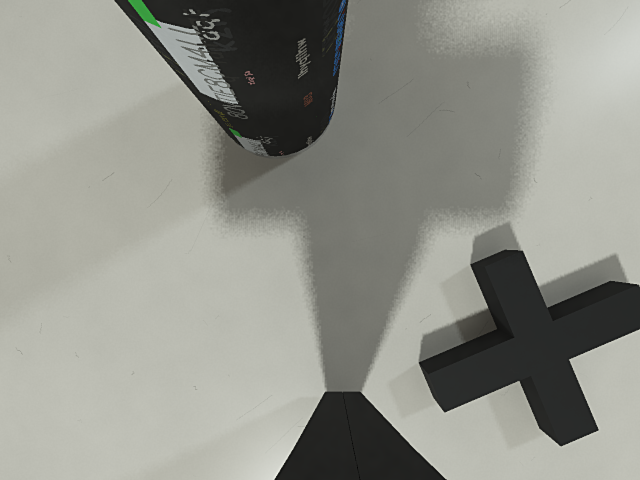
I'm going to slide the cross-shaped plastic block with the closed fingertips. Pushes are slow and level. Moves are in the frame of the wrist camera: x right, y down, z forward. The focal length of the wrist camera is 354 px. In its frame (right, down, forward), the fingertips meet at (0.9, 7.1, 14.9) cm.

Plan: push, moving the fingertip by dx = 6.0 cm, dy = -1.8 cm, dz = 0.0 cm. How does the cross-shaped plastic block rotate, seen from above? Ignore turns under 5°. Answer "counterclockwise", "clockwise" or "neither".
neither

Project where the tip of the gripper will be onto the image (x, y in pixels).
(483, 365)

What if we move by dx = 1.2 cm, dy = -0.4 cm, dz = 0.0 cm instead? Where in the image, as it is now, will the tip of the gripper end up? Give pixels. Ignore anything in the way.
(371, 398)
